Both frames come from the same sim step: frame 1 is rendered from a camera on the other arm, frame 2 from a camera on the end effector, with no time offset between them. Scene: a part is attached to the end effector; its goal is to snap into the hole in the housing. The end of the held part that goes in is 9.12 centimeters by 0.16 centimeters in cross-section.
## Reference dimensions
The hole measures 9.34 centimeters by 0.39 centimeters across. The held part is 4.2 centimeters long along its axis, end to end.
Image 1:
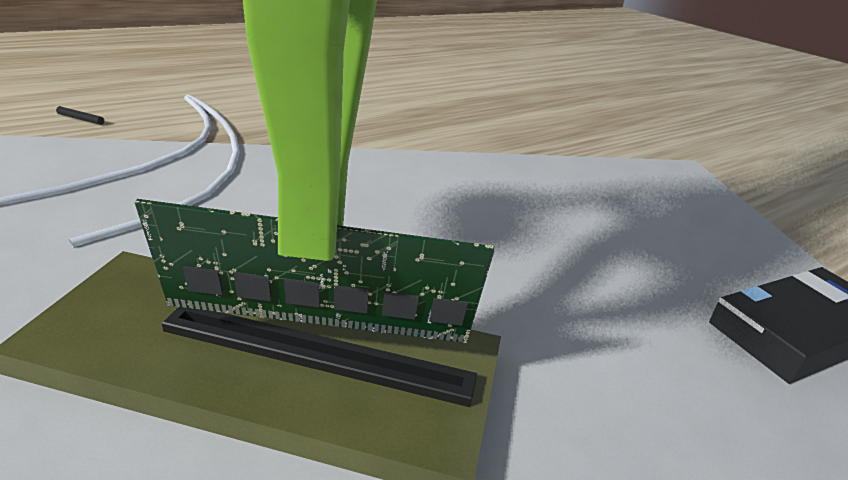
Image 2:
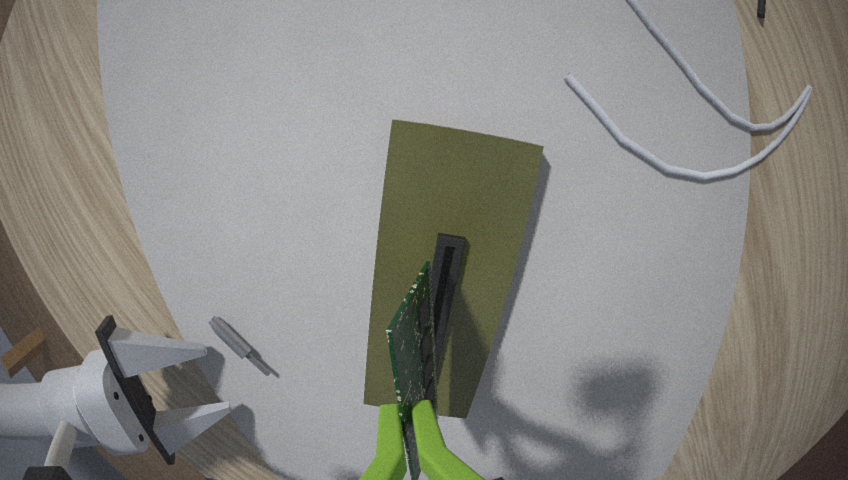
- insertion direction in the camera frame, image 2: [0.06, -0.35, 0.94]
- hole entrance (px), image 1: (316, 346)
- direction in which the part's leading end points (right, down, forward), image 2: [0.26, -0.39, 0.88]
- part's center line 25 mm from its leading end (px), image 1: (318, 268)
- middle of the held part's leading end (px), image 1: (319, 322)
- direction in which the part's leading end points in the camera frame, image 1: [-0.12, 0.70, 0.70]
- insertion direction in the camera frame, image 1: [-0.08, 0.84, 0.53]
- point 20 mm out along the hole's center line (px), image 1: (315, 296)
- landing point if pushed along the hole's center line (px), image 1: (319, 344)
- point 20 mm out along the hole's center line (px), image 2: (429, 370)
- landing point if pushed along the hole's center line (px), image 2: (434, 342)
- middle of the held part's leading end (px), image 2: (433, 354)

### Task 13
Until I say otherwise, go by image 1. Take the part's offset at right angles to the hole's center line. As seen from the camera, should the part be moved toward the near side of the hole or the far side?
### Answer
near

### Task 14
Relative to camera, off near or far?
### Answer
Far
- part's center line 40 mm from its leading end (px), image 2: (405, 427)
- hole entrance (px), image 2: (431, 341)

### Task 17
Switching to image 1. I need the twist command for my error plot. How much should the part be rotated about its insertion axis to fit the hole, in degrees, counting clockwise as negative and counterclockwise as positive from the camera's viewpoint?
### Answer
-11°

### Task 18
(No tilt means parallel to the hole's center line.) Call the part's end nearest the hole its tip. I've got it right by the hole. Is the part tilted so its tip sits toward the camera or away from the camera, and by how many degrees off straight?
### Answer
Tip away from the camera, 13°
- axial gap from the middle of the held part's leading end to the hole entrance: 8.7 mm

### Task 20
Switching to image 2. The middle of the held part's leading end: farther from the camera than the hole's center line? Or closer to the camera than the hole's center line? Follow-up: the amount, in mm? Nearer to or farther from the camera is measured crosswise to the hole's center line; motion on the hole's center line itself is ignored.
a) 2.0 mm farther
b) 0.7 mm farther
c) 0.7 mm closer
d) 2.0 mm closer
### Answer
b
